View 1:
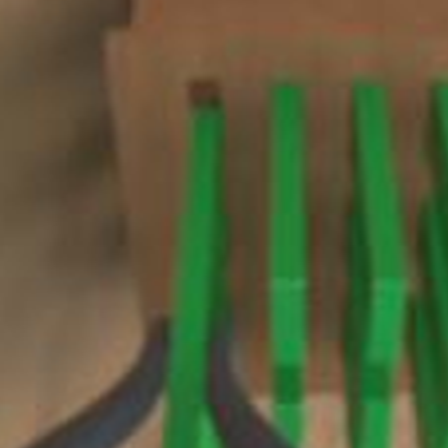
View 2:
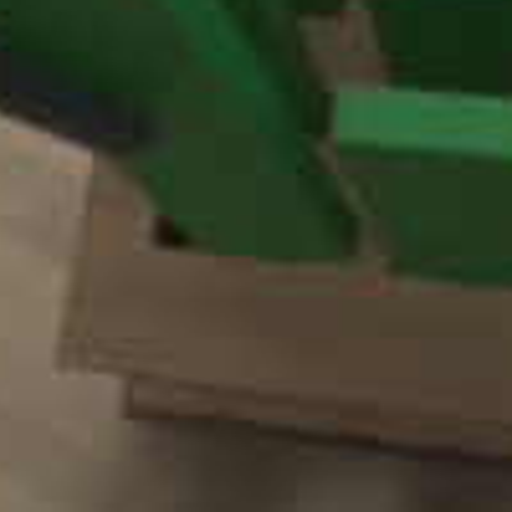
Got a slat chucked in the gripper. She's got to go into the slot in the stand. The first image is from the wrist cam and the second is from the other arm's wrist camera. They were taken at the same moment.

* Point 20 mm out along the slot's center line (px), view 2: [196, 187]
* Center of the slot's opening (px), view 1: [206, 121]
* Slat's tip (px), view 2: [281, 236]
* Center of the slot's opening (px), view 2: [233, 232]
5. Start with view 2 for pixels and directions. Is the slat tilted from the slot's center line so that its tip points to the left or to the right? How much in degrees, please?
Right, 3 degrees
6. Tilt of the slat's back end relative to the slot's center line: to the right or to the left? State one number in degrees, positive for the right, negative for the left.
-3
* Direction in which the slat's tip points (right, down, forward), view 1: [-0.02, -0.57, 0.82]
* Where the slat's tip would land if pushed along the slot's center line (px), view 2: [281, 237]
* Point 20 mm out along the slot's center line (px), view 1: [200, 190]
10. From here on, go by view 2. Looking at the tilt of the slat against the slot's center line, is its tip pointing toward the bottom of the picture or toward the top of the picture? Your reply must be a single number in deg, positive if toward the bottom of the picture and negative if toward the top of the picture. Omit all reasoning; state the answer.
1
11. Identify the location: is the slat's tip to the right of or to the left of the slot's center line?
Right
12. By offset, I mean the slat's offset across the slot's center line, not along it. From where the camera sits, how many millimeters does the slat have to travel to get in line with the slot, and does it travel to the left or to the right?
6 mm, to the left
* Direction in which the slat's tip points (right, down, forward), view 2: [0.22, 0.34, 0.91]
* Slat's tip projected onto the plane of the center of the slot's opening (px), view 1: [207, 145]
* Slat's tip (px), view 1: [207, 147]
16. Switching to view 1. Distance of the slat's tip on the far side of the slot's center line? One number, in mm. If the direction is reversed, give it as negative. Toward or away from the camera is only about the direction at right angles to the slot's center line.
6
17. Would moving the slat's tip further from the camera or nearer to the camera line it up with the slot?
Nearer
